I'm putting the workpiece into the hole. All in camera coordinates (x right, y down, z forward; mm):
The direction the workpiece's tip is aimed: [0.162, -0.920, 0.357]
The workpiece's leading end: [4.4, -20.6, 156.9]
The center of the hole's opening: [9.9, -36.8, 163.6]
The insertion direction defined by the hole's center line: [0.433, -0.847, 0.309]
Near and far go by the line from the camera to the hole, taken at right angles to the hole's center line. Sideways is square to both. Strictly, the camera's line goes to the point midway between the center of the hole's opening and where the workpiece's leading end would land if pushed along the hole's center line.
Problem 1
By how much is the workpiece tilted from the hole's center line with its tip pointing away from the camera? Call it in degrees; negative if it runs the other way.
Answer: 5
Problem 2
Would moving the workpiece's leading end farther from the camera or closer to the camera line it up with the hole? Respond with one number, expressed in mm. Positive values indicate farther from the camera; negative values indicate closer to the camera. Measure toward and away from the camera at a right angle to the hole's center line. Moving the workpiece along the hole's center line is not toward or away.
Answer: 1.3
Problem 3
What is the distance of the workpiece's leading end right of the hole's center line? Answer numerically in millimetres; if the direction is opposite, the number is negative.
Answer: 2.4
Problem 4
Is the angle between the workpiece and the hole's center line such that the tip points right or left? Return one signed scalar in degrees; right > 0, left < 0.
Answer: -16
